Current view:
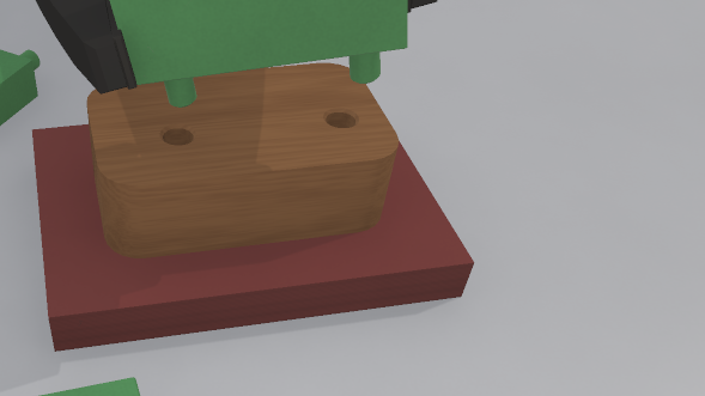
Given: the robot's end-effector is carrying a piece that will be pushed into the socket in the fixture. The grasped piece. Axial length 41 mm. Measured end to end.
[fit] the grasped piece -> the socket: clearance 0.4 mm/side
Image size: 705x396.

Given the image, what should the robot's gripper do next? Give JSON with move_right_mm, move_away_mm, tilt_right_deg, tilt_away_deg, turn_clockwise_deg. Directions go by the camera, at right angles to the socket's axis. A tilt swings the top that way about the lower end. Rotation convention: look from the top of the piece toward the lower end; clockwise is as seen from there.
{"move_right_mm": -1.9, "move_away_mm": 6.7, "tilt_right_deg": 12, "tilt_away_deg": 3, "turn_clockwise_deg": -15}

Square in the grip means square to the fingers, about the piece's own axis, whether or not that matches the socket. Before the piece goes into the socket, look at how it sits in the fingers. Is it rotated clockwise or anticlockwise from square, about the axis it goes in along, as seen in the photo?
It's rotated clockwise from square.

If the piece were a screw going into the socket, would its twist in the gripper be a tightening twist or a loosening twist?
It would be a tightening twist of 13.6 degrees.

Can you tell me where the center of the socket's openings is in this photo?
(260,126)

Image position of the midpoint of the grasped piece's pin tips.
(272,88)

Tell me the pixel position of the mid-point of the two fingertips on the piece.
(265,25)

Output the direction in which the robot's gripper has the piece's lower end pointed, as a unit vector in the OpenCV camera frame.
[0.20, 0.63, 0.75]

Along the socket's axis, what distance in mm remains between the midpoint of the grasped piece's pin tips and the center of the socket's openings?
15 mm

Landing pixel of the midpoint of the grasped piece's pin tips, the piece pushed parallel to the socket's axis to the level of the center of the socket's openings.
(267,142)

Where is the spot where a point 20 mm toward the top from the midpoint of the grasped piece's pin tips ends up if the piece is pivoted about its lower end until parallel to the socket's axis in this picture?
(280,3)
